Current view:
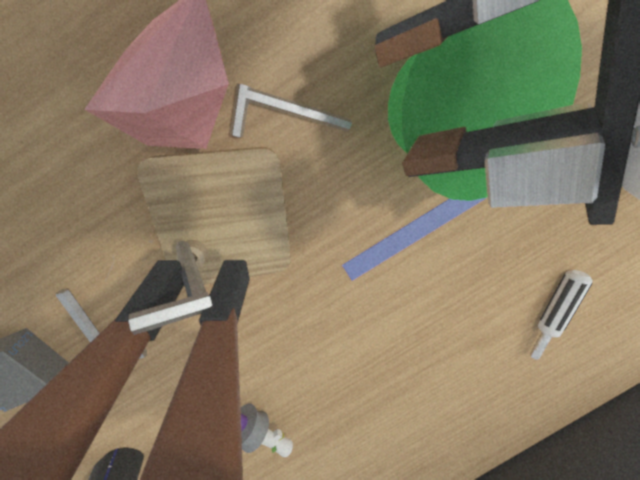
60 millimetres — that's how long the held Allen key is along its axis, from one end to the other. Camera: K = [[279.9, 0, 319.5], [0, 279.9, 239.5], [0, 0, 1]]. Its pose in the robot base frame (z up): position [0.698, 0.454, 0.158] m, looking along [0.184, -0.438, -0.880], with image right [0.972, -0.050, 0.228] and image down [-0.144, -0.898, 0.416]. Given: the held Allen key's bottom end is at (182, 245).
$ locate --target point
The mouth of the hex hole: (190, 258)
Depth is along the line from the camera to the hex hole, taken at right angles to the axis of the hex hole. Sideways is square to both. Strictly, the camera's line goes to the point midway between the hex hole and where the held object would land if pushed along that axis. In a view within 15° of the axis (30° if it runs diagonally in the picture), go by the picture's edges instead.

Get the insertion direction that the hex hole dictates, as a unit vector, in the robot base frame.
[0.00, 0.00, -1.00]

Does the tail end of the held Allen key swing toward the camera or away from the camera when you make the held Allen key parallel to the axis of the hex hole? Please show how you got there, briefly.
Tip at (182, 245)
50 mm back along its center line: (197, 294)
If it were straight, that would be at (152, 309)
The difference has a component of 21.5 px toward the camera
At about 2.42 px/mm, that's 21.5 / 2.42 = 8.9 mm
Its tail end leans asin(8.9 / 50) = 10° that way, so its tip points away from the camera
Answer: Away

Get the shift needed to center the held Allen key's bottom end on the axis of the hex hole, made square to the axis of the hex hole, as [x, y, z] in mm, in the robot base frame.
[1.2, -9.1, 0.0]

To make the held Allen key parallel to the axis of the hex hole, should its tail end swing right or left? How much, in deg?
13 degrees left

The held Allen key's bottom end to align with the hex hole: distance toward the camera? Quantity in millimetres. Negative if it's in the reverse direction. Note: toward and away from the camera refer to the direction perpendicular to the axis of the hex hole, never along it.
-7.0

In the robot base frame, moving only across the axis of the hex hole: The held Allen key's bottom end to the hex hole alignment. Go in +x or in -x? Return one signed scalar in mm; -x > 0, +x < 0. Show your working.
Move right ≈ 5.9 mm, along [0.85, -0.53, 0.00]
Move away from the camera ≈ 7.0 mm, along [-0.53, -0.85, 0.00]
x: 5.9 × 0.85 + 7.0 × -0.53 = 1.3 mm
Answer: -1.3
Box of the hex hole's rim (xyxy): [183, 252, 197, 264]
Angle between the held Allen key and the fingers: 32 degrees
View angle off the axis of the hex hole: 30 degrees
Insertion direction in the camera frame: [-0.23, -0.42, 0.88]
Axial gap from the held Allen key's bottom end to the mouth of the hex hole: 2.9 mm
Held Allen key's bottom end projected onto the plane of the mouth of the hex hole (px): (183, 243)
